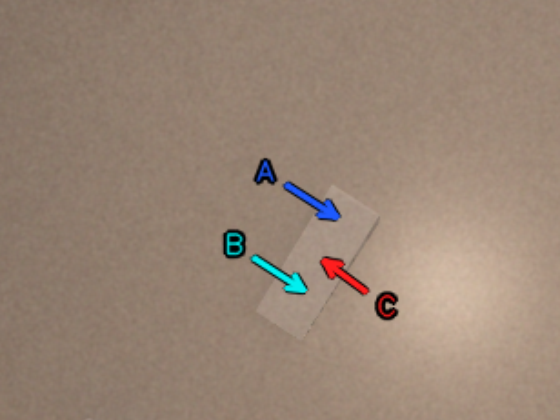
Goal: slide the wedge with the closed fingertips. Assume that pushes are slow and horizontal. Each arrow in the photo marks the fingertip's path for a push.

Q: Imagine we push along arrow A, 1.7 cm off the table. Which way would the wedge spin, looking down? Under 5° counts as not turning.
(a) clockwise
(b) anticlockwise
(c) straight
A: a
